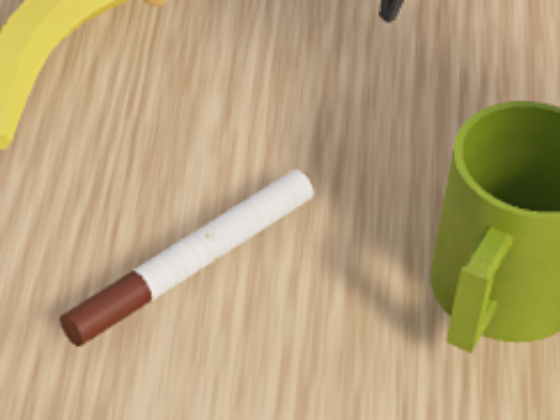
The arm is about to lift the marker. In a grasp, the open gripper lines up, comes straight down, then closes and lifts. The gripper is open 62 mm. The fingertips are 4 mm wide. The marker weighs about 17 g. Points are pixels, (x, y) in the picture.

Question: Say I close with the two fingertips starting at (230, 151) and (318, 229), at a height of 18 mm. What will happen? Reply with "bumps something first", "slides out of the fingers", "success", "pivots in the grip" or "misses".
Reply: misses
